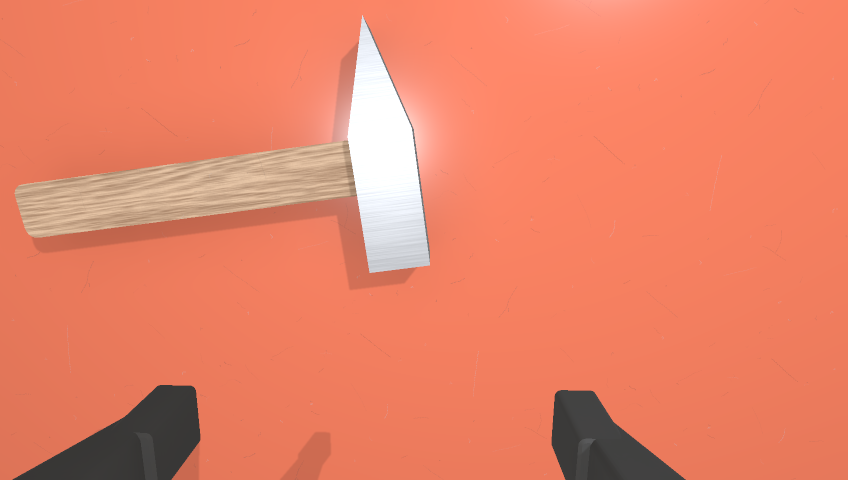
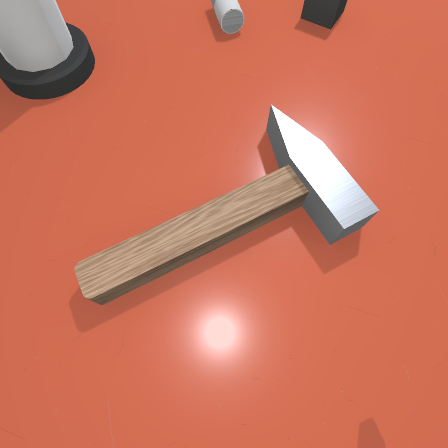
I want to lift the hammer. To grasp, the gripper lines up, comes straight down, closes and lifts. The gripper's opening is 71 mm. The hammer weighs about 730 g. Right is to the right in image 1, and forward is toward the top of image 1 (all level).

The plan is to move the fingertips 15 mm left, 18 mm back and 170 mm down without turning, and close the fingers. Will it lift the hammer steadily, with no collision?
No

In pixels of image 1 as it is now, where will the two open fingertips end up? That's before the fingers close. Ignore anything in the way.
(315, 271) and (445, 272)

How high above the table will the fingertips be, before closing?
7 mm

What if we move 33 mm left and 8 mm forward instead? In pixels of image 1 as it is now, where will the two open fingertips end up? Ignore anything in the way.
(32, 378) and (389, 382)

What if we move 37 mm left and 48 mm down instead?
(147, 323) and (385, 325)
